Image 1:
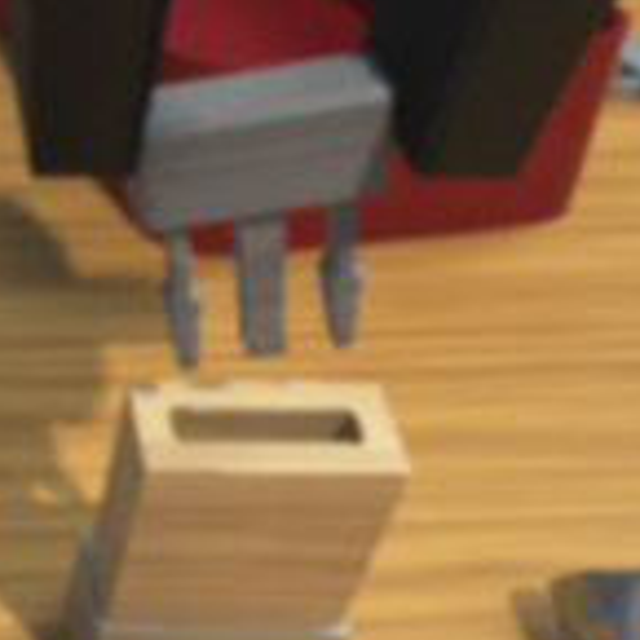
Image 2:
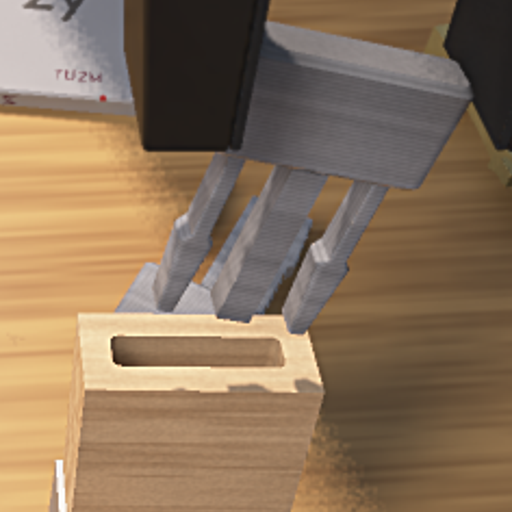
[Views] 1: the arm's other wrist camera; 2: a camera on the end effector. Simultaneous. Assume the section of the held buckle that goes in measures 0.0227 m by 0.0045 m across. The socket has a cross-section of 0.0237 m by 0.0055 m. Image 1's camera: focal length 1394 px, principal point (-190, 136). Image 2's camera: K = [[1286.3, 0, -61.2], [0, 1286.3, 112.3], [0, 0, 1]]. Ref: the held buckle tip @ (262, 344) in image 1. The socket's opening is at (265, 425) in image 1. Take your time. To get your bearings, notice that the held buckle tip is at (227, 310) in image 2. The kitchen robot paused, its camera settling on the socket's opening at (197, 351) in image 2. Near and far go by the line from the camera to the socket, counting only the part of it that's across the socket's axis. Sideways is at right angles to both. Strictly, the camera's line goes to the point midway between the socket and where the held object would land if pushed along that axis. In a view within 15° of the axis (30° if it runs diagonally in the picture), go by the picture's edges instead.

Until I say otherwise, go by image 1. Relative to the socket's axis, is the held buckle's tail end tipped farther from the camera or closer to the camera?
Closer
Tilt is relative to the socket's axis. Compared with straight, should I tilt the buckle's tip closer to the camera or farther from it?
Closer to the camera.
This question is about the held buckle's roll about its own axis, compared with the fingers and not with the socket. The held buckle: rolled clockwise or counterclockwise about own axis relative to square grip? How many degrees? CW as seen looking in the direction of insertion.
0 degrees
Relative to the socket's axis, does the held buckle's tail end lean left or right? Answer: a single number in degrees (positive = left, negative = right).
11
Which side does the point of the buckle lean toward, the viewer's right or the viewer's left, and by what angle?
The viewer's right, 11°
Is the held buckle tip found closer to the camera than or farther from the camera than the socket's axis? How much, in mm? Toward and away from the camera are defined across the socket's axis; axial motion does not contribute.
1.9 mm farther
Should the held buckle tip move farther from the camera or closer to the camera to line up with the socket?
Closer
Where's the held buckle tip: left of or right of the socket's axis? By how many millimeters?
3.3 mm left
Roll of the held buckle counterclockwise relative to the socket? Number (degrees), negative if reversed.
1
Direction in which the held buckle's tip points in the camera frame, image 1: [0.23, 0.72, 0.65]
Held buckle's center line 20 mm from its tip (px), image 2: (287, 197)
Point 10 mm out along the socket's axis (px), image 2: (206, 301)
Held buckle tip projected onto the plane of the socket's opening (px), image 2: (216, 369)
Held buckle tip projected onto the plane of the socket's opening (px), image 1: (242, 405)
